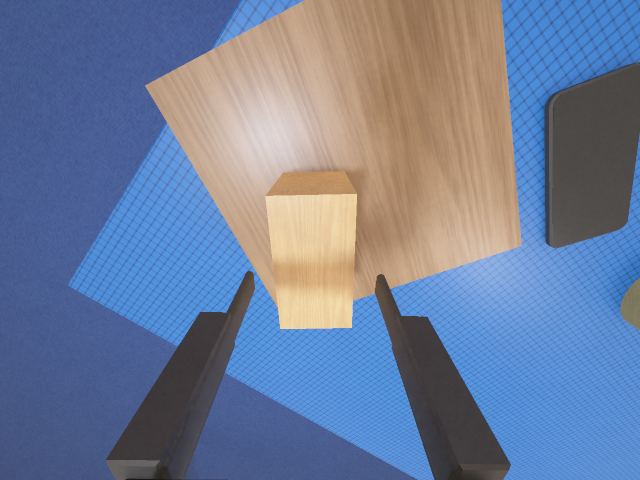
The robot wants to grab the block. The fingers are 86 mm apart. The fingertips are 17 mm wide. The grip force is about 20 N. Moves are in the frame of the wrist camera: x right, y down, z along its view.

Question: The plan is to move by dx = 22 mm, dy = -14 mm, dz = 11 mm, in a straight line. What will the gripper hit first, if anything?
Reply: The block

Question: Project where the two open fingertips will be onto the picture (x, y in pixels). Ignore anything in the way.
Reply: [287, 260] and [401, 262]

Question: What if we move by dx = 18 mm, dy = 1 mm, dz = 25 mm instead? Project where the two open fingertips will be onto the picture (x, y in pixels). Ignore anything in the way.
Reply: [285, 277] and [391, 279]

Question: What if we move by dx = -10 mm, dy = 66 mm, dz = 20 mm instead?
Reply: [248, 360] and [356, 362]
